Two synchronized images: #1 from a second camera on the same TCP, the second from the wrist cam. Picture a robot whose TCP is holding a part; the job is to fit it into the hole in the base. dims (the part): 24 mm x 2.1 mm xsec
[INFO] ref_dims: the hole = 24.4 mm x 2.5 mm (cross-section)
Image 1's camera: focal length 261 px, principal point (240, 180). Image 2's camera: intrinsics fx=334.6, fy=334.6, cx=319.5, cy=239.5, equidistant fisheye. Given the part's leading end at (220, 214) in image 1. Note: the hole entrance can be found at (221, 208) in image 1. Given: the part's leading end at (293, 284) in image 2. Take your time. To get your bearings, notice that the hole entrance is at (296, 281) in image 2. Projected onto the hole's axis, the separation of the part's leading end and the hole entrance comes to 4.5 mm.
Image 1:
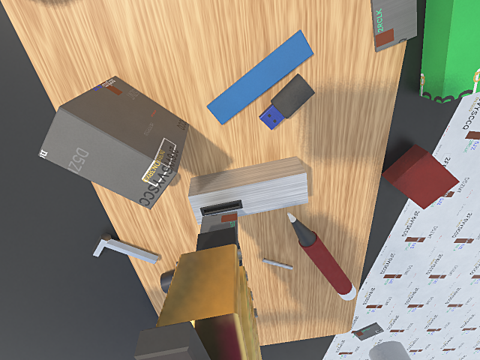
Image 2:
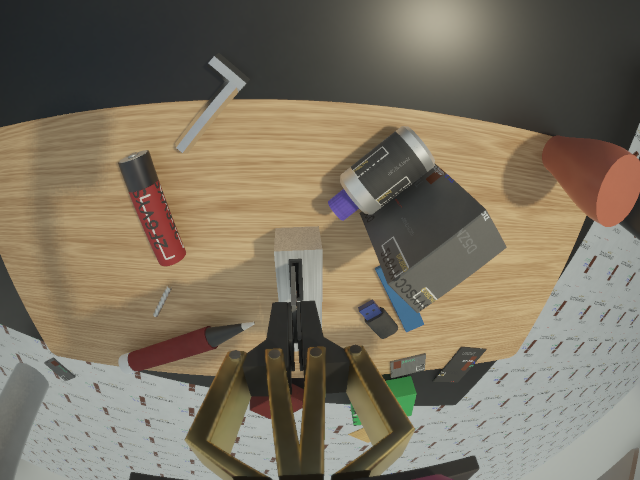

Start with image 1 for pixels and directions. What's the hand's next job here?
Swing the part's back end 3° to the right, pivoting on its leading end. Shift the part 0.0012 m to the right and 0.0016 m toward the viewer. Then guide it straight in.
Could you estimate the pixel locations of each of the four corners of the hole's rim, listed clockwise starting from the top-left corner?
(203, 210), (238, 203), (239, 206), (204, 213)
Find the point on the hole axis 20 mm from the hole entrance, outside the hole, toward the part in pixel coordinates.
(222, 228)
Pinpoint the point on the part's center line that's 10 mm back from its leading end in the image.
(219, 224)
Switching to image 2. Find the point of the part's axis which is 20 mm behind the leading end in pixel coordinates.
(294, 308)
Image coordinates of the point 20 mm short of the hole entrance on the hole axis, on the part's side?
(297, 306)
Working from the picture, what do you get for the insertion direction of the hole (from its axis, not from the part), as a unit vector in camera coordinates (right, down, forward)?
[-0.08, -0.52, 0.85]
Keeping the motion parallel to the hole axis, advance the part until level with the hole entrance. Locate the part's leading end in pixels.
(293, 279)
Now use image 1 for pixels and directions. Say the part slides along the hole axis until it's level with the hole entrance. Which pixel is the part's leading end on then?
(219, 210)
